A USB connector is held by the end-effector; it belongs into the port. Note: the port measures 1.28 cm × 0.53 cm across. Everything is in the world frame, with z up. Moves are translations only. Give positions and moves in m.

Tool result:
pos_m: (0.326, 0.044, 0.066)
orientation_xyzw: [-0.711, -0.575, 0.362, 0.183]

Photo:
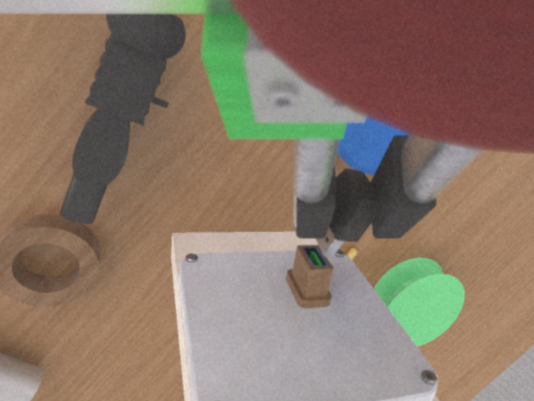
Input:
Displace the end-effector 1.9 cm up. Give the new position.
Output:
(0.326, 0.044, 0.085)
